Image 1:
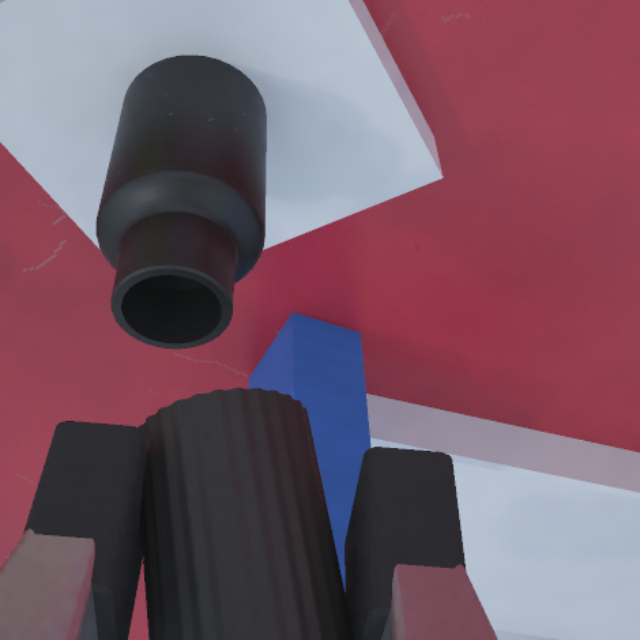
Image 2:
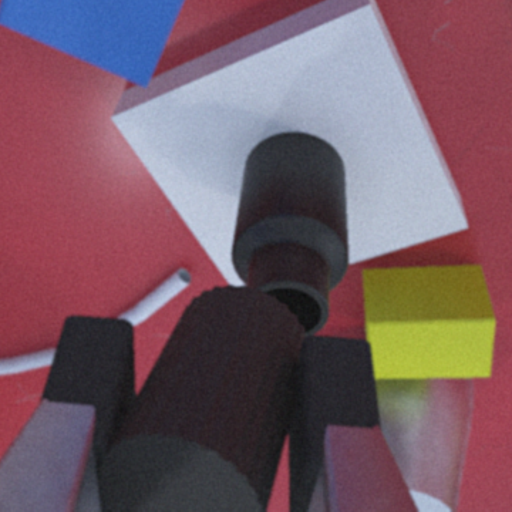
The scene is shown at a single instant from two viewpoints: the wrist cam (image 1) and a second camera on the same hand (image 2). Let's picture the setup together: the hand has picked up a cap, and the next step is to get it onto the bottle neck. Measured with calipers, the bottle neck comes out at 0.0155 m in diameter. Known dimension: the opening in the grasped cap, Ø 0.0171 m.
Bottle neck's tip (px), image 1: [171, 310]
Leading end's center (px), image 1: [222, 431]
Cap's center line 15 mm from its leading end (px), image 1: [239, 554]
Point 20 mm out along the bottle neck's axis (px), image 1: [155, 444]
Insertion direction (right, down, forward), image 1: [-0.01, -0.67, 0.74]
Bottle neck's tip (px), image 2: [286, 312]
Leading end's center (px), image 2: [243, 340]
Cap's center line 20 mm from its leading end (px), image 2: [205, 433]
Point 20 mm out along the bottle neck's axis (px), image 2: [281, 408]
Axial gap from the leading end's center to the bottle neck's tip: 13.2 mm
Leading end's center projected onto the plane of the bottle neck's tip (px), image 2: [250, 281]
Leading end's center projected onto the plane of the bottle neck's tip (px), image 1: [227, 348]
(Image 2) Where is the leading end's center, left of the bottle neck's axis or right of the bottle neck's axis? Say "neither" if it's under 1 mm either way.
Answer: Left
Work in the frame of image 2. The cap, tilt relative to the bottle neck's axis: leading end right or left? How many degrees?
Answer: Right, 9.8 degrees
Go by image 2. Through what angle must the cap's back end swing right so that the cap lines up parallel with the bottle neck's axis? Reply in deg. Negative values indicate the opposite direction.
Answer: 9.8
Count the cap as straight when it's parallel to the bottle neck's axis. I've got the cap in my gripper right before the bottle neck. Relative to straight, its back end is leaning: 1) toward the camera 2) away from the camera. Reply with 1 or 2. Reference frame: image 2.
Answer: 1
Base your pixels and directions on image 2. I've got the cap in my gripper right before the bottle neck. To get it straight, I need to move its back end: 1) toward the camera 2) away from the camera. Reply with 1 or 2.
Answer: 2
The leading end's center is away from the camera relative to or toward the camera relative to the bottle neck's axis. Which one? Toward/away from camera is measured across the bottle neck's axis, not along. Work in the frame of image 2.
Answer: Toward
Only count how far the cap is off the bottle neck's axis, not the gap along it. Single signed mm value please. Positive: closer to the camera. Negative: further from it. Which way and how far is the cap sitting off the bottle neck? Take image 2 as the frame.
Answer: 7.0
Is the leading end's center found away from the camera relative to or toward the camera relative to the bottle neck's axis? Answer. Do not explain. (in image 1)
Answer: Away
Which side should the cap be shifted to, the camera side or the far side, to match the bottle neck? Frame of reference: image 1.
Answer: The camera side, 6.4 mm.
